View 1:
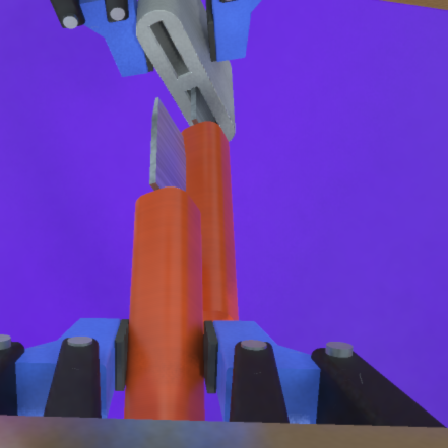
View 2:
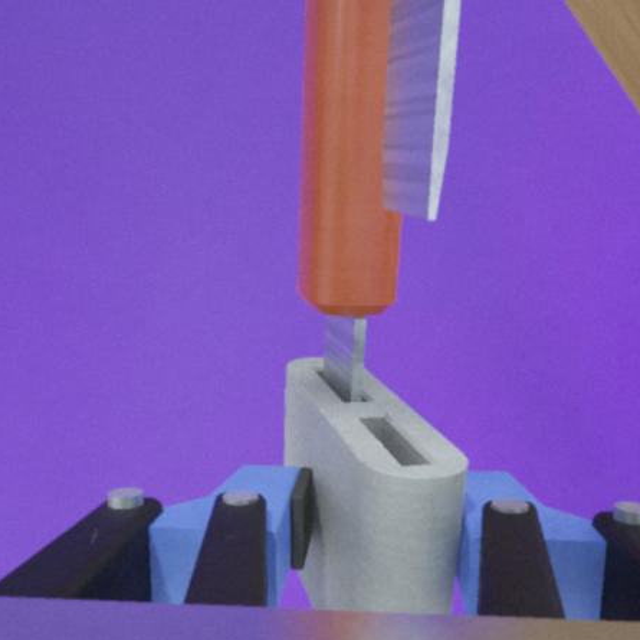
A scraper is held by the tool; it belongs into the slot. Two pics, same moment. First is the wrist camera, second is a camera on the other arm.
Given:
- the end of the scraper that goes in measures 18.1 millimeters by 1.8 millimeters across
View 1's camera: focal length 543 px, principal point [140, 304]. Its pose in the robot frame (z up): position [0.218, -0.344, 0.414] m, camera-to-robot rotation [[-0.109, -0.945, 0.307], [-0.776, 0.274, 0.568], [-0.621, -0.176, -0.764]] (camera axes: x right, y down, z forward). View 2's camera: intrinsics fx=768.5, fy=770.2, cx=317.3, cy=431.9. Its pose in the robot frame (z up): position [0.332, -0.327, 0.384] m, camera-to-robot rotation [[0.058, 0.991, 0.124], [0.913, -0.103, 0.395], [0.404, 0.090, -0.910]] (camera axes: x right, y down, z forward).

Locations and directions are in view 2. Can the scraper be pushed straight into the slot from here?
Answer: Yes. It's lined up and straight, so guide it straight in.

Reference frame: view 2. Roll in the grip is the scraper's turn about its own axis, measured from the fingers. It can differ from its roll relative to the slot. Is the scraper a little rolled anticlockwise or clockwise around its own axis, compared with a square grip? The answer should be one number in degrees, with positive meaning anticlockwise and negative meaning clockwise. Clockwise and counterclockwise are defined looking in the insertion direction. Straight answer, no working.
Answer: 27

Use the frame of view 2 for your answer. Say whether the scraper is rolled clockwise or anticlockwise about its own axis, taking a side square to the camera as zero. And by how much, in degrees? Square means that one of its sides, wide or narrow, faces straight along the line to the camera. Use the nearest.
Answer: Anticlockwise, 20°
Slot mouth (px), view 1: [170, 51]
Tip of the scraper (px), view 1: [169, 118]
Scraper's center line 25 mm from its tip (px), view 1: [168, 183]
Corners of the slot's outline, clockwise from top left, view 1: [149, 27], [161, 21], [189, 72], [178, 77]
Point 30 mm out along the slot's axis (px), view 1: [169, 118]
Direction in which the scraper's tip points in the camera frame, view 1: [0.04, -0.87, 0.48]
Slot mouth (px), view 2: [393, 436]
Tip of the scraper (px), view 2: [407, 213]
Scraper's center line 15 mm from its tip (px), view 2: [416, 84]
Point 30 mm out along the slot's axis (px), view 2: [409, 213]
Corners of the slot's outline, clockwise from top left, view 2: [357, 414], [383, 413], [434, 462], [404, 464]
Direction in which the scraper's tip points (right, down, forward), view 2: [-0.03, 0.94, 0.34]
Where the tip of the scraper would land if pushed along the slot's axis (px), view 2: [391, 436]
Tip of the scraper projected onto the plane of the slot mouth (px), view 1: [171, 51]
